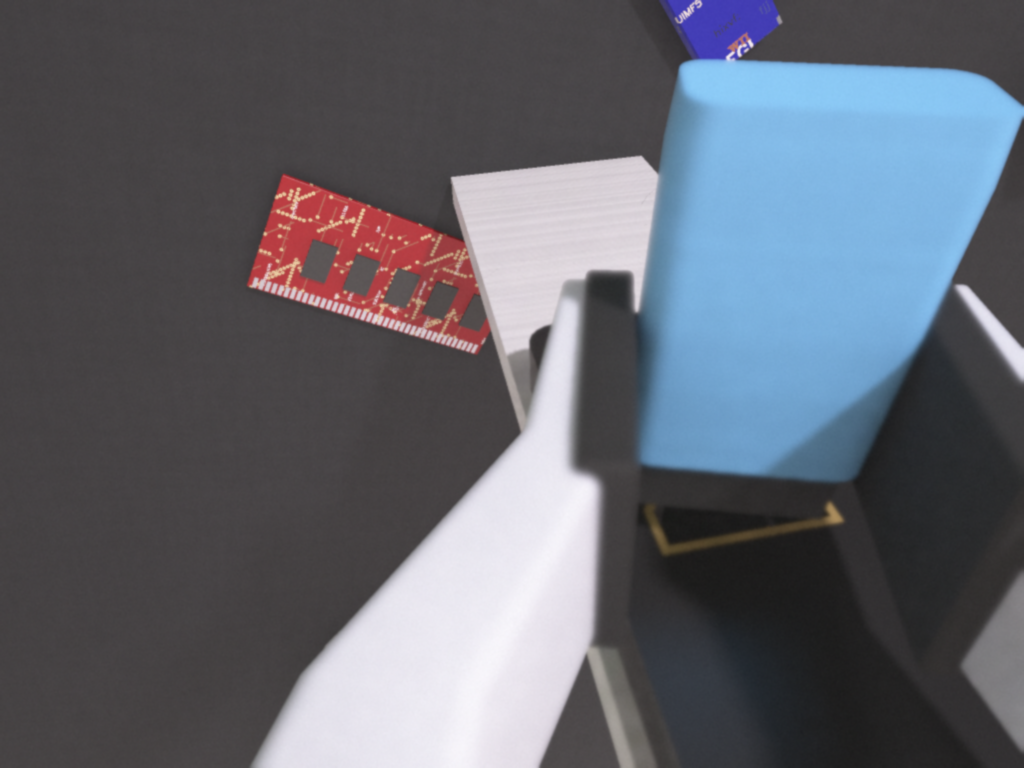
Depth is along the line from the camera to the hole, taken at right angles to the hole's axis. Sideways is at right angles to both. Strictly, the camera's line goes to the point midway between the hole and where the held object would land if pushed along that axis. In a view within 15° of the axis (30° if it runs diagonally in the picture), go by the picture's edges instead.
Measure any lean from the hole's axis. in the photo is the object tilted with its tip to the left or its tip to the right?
left
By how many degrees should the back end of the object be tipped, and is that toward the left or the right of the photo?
3°, toward the left.
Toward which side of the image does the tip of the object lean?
Left
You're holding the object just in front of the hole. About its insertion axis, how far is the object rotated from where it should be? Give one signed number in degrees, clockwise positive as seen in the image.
+17°
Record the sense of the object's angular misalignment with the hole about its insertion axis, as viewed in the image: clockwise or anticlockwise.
clockwise
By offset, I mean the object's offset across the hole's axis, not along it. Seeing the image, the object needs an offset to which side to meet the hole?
The right
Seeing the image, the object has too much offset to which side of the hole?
The left
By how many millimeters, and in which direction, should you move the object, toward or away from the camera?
5.3 mm away from the camera
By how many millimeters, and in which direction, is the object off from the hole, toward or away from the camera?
5.3 mm toward the camera
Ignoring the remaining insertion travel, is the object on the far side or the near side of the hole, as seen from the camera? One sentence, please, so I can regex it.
It is on the near side.
